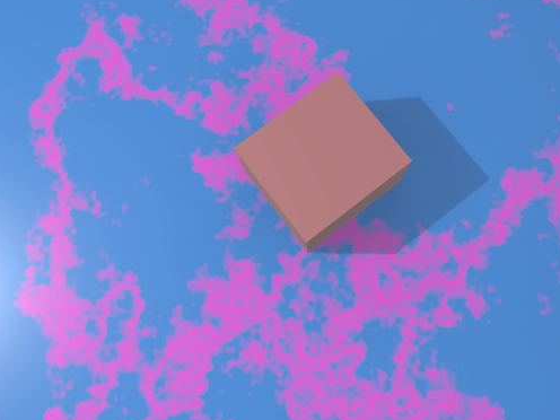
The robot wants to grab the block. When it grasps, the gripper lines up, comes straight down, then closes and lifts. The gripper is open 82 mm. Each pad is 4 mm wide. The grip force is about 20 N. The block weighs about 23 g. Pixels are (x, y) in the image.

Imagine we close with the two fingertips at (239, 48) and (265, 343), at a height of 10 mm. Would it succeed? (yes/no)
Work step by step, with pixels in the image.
Way in: clear.
The fingers overlap it by 16 mm from their tips.
They only catch its edge, so the first finger pushes it aside.
Answer: no
